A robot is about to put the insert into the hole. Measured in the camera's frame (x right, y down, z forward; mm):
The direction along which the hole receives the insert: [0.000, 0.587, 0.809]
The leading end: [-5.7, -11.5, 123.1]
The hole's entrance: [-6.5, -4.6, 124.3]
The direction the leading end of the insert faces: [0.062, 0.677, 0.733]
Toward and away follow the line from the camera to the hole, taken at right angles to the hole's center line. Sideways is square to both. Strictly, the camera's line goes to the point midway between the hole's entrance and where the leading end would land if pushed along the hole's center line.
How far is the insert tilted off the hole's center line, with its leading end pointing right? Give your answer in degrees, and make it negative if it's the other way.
3

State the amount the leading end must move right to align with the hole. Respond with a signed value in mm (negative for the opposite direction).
-1

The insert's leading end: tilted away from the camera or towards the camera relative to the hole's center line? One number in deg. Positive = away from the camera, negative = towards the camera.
-7

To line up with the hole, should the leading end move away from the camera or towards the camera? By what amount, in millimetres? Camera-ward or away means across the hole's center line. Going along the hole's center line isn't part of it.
towards, 5 mm
